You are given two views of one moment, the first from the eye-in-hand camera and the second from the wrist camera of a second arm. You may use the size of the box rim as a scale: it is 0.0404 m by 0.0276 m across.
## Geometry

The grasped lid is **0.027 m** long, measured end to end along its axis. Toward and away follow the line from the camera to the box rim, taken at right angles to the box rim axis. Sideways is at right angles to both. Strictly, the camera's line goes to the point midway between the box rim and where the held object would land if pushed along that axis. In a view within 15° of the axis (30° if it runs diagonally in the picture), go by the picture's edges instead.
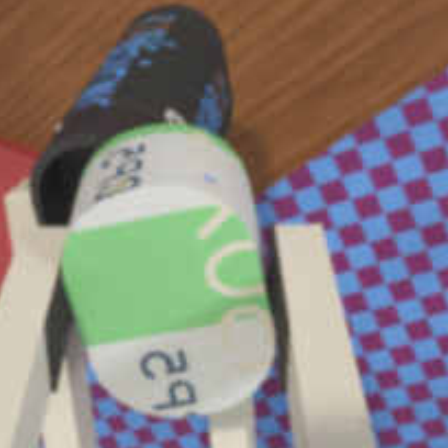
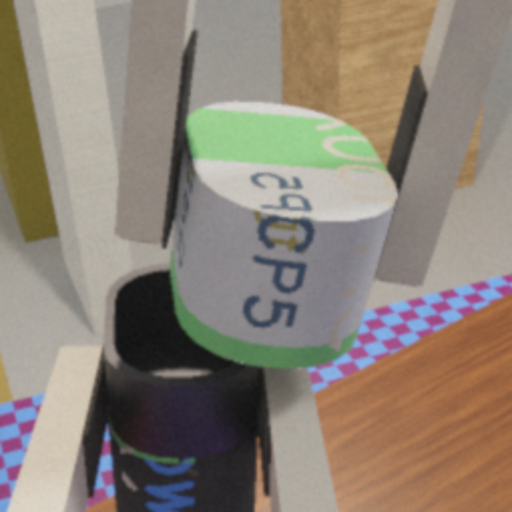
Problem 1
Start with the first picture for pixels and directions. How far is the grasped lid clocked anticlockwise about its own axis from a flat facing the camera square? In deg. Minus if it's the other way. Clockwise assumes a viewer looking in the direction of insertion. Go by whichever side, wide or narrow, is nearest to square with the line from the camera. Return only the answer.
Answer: 16
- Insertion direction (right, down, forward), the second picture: [0.01, 0.79, 0.61]
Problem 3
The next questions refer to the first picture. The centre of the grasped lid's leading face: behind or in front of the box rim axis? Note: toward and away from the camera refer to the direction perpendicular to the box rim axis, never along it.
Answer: In front
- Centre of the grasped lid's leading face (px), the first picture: (174, 234)
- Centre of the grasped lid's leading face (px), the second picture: (259, 294)
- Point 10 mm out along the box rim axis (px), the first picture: (94, 254)
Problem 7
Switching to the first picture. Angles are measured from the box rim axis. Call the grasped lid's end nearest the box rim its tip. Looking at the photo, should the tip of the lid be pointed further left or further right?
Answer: It should be pointed further right.
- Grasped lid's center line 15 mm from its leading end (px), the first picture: (172, 273)
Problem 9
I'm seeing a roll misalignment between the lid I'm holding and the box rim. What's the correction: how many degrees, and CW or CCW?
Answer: 2° CW
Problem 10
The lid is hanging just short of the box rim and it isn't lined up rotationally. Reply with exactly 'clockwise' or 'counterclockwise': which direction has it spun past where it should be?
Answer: counterclockwise
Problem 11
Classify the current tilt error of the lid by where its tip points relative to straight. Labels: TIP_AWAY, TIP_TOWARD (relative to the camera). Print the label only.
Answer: TIP_AWAY
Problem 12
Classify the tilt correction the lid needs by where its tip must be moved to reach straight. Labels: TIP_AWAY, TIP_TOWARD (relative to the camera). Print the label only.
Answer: TIP_TOWARD
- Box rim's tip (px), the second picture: (180, 317)
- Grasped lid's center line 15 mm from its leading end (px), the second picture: (274, 219)
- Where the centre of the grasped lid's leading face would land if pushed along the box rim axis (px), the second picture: (258, 315)
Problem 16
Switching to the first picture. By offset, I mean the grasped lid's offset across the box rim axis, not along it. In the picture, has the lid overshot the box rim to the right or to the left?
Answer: It has overshot to the right.
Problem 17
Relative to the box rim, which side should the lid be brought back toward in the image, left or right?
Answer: Left
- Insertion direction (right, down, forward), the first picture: [0.16, -0.48, 0.86]
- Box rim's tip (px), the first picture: (106, 229)
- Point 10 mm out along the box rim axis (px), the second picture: (178, 270)
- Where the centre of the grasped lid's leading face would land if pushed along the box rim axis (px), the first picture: (178, 223)
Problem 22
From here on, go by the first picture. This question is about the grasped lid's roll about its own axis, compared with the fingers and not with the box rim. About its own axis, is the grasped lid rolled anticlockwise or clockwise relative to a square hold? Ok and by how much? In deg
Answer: Anticlockwise, 12°
